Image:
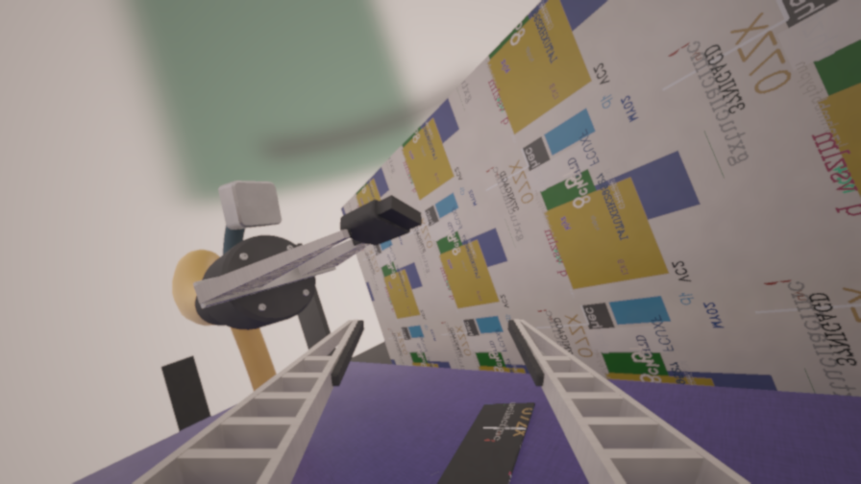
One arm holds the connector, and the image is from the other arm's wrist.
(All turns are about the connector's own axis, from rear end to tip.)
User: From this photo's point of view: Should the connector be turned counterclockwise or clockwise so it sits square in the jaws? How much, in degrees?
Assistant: 26.6° counterclockwise

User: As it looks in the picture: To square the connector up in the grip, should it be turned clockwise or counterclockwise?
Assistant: Counterclockwise

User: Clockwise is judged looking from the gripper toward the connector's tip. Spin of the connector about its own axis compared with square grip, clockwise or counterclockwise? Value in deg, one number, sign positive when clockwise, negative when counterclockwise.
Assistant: -26.6
